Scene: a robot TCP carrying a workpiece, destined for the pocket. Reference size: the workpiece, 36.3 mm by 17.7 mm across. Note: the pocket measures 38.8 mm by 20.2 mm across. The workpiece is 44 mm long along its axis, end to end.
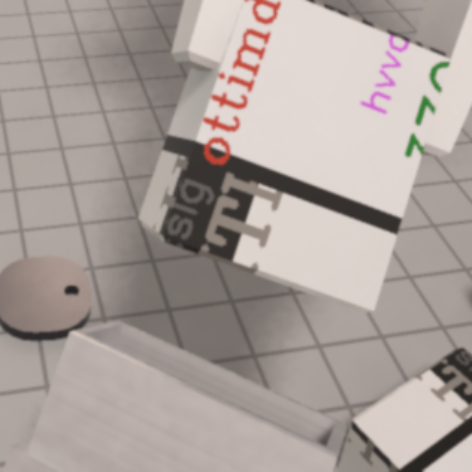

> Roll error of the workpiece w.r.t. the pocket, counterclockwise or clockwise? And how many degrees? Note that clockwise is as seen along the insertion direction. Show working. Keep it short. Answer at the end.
Across its leading end, its midline runs from (152,233) to (342,301)
Matched to the pocket, that would run from (153,229) to (353,309)
So it's rolled about 30° counterclockwise
Final answer: counterclockwise, 30°
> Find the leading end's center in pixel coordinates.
(249,268)
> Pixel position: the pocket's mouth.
(212,377)
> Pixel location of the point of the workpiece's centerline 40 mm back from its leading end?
(323,40)
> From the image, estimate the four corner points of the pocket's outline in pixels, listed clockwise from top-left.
(84,333), (122,324), (336,421), (326,446)
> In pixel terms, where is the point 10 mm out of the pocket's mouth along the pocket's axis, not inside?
(232,316)
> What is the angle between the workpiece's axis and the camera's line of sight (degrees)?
86°
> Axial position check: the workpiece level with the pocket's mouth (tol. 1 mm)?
no
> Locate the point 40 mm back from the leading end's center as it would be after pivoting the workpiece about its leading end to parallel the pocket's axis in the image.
(323,40)
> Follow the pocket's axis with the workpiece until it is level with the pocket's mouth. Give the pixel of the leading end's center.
(213,376)
